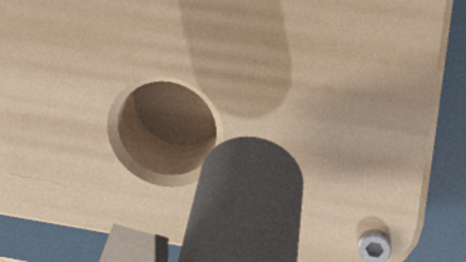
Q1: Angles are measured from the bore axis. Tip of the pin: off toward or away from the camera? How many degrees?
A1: Toward, 5°
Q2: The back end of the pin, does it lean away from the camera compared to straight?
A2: Yes
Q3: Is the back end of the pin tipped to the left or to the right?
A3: right
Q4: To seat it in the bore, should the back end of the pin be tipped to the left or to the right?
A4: left
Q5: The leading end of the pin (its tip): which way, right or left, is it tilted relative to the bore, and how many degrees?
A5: Left, 4°
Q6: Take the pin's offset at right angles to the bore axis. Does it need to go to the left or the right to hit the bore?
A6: left
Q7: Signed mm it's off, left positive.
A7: -12 mm
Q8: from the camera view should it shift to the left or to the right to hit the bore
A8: to the left
